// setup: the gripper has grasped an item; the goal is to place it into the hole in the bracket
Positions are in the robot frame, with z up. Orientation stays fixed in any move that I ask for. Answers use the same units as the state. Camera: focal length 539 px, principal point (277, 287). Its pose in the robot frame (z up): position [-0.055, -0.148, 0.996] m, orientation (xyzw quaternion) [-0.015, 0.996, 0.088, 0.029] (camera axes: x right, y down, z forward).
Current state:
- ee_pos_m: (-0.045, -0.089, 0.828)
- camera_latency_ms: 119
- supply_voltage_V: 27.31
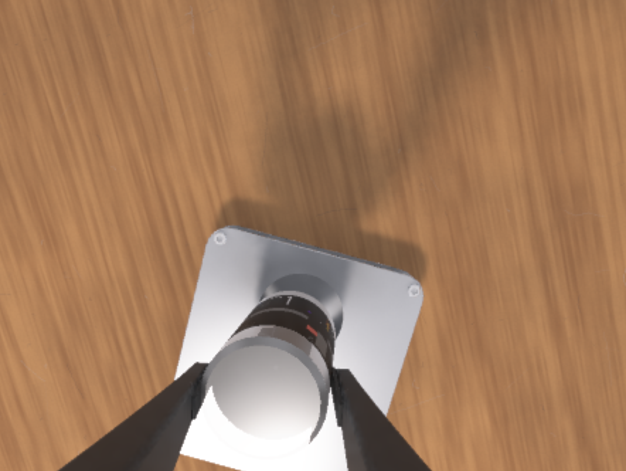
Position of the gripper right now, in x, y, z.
(-0.045, -0.089, 0.828)
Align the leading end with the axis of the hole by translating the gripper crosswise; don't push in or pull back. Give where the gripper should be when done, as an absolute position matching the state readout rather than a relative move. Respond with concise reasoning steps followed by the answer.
Now at (-0.045, -0.089, 0.828)
Move by (-0.003, -0.003, 0.000)
x: -0.045 - 0.003 = -0.048
y: -0.089 - 0.003 = -0.092
z: 0.828 + 0.000 = 0.828
Final answer: (-0.048, -0.092, 0.828)
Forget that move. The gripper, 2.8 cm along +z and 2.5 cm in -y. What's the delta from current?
(0.000, -0.025, 0.028)
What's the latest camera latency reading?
119 ms
